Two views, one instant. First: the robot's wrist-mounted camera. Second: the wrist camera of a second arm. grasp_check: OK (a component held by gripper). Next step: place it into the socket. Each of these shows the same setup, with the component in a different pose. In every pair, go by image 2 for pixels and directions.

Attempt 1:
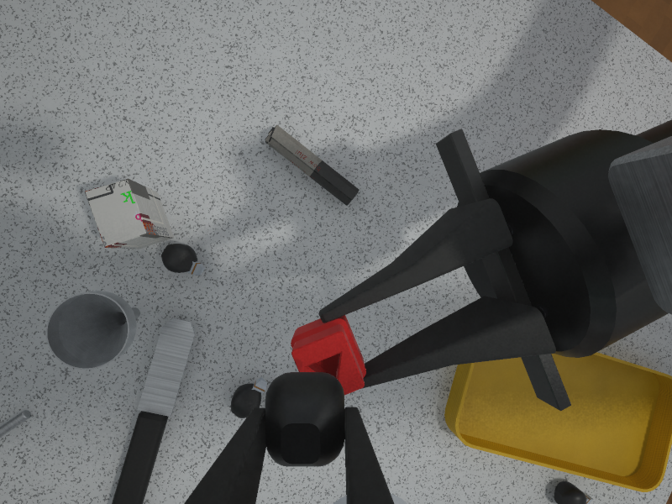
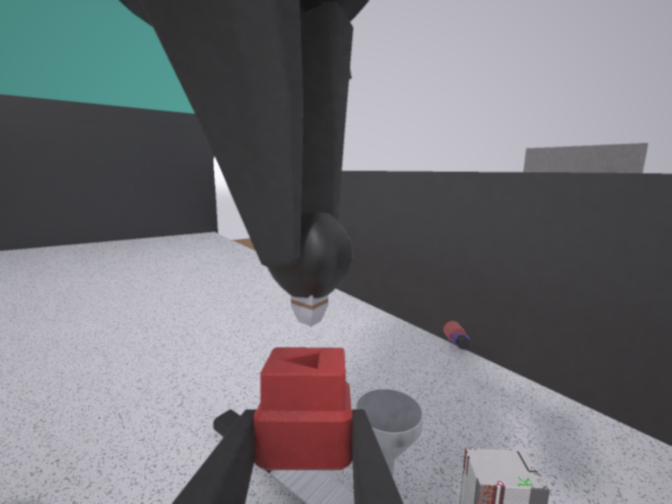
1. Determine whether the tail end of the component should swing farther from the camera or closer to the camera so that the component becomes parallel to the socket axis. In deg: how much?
closer, 1 degree
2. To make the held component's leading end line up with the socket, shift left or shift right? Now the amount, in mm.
left, 1 mm
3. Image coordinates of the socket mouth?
[305, 358]
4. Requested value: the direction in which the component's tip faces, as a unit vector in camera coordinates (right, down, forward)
[0.00, 1.00, 0.04]

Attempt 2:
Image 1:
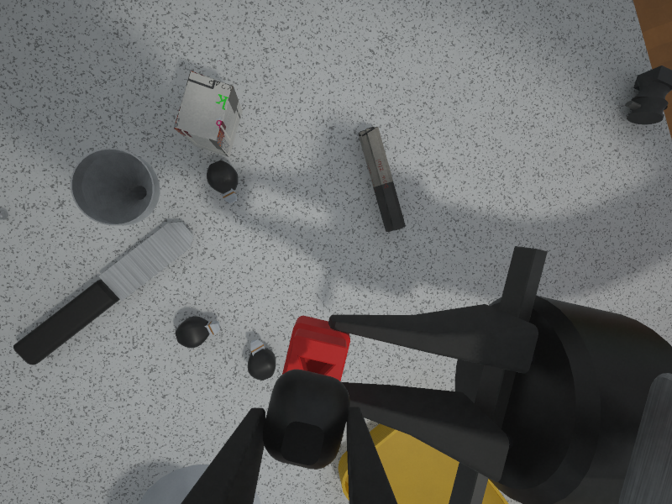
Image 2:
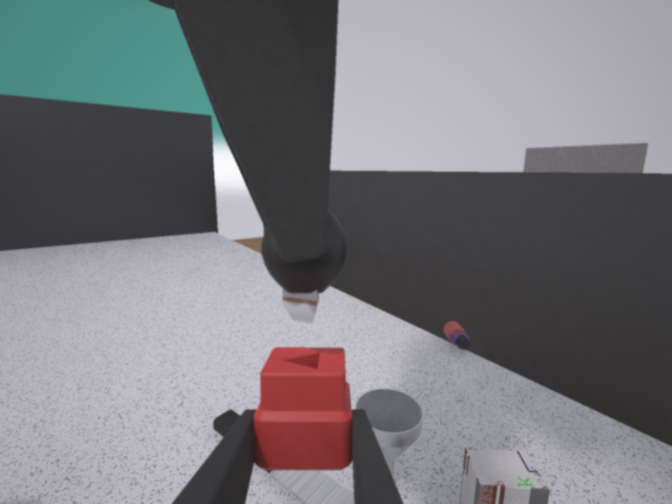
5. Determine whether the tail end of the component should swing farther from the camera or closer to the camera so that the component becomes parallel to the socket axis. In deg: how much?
0 degrees
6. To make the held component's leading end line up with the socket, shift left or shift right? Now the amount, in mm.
0 mm
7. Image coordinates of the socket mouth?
[305, 358]
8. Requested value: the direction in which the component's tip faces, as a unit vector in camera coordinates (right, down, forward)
[0.00, 1.00, 0.06]

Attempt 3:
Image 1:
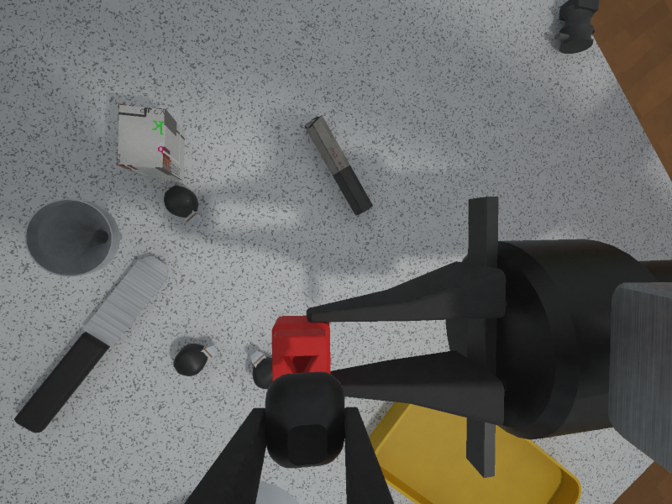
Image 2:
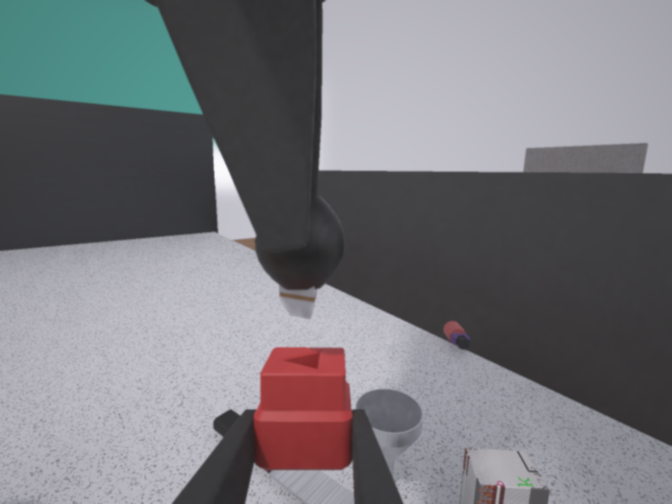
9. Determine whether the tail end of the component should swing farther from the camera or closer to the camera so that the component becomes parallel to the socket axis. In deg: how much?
farther, 5 degrees
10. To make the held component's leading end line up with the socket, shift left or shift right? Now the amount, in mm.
0 mm
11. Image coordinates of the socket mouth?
[305, 358]
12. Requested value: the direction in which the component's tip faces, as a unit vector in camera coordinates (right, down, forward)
[0.02, 0.99, 0.15]

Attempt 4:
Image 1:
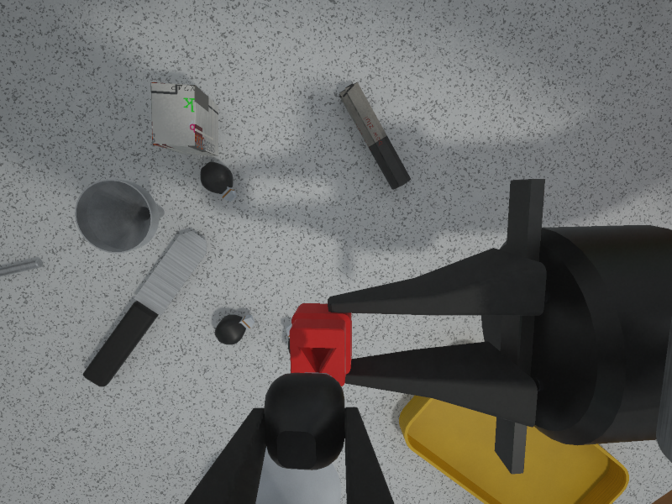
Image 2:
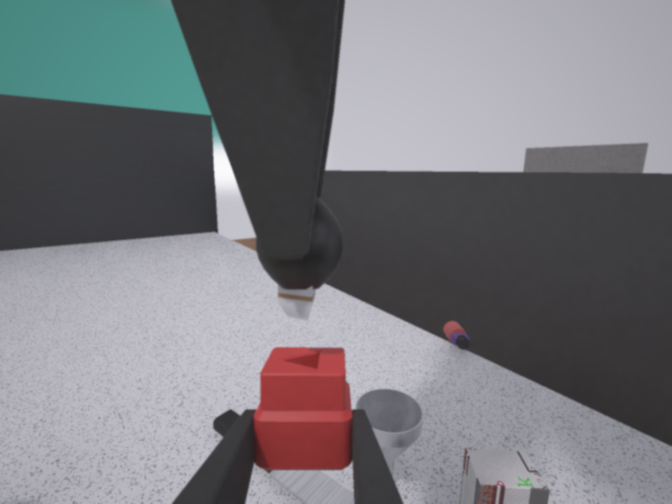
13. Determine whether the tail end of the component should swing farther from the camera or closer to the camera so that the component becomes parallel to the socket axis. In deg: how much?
0 degrees
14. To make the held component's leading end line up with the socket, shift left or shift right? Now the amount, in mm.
right, 1 mm
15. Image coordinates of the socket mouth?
[305, 358]
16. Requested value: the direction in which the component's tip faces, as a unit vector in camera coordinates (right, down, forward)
[0.00, 1.00, 0.06]
